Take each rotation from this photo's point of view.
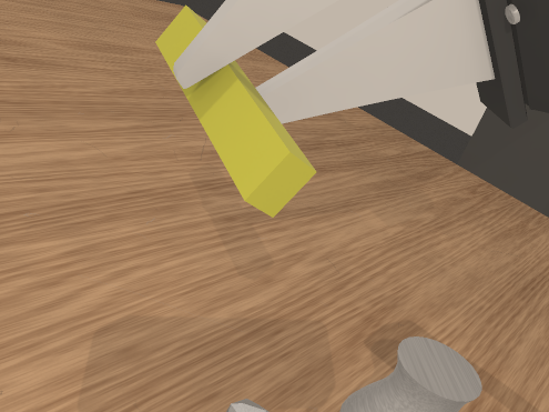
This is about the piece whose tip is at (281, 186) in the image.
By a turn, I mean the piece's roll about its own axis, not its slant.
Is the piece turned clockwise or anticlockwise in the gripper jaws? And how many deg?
18° anticlockwise
